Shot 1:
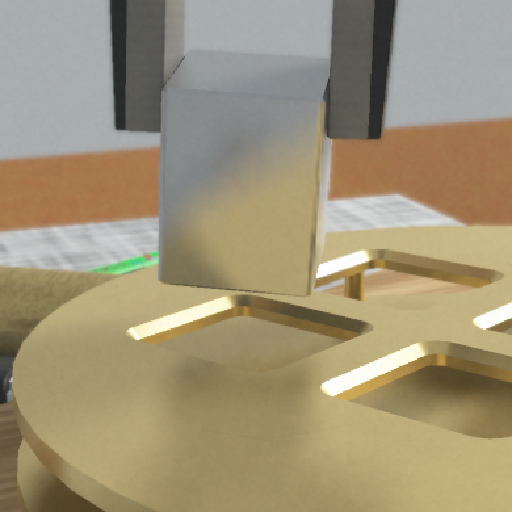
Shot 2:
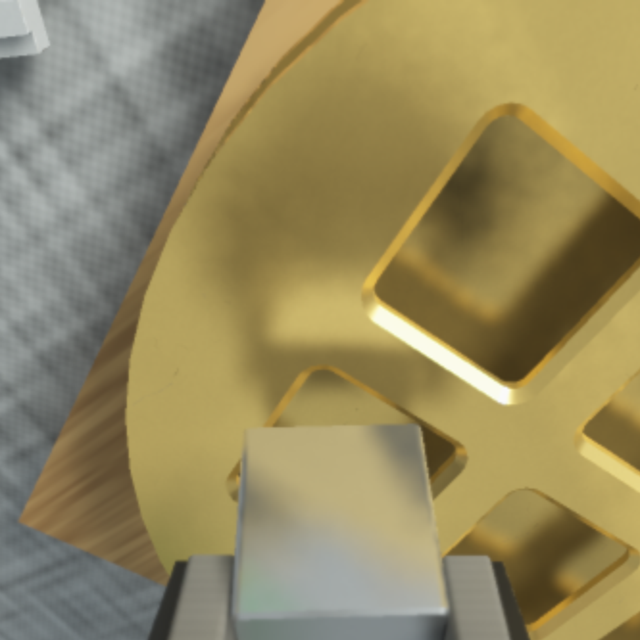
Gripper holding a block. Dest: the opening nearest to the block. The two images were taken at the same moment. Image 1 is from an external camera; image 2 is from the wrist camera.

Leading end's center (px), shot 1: (243, 262)
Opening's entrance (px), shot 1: (249, 329)
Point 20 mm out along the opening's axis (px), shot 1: (248, 233)
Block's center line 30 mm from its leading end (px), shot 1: (250, 119)
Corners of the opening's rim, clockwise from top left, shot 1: (128, 333), (241, 295), (370, 326), (259, 370)
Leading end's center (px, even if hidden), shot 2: (332, 486)
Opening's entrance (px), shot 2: (343, 473)
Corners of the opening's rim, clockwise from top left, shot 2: (317, 368), (464, 456), (365, 559), (229, 490)
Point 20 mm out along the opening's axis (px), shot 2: (340, 540)
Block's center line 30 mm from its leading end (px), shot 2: (338, 620)
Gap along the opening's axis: 12.3 mm
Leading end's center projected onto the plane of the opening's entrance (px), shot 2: (334, 448)
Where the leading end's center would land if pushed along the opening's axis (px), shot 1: (244, 320)
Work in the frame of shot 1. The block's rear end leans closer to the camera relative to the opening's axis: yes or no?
Yes
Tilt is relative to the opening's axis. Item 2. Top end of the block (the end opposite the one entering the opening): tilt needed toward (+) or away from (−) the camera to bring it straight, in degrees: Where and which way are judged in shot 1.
-7.4°
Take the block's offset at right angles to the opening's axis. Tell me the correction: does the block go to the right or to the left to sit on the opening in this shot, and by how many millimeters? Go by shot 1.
To the right, 1.0 millimeters
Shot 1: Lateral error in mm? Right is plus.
-1.0 mm
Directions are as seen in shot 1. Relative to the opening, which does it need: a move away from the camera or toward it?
toward
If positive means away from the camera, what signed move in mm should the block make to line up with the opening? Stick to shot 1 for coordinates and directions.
-6.5 mm
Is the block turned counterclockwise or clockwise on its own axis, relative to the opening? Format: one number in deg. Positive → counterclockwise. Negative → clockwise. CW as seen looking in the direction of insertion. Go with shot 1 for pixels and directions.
33.3
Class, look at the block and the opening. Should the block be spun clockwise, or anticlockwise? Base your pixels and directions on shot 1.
clockwise
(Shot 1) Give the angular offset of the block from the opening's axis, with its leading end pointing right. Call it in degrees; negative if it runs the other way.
-3.0
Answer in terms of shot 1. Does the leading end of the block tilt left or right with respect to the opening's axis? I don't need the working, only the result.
Left
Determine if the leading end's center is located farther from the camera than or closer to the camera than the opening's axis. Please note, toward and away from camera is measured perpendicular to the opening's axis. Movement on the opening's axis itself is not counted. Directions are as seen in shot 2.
Closer
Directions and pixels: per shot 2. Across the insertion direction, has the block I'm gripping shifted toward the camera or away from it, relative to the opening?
It has shifted toward the camera.
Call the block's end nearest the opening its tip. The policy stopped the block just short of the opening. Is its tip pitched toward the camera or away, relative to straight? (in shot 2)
Its tip is pitched toward the camera.
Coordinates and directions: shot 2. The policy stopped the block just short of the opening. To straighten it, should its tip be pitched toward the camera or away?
Its tip should be pitched away from the camera.
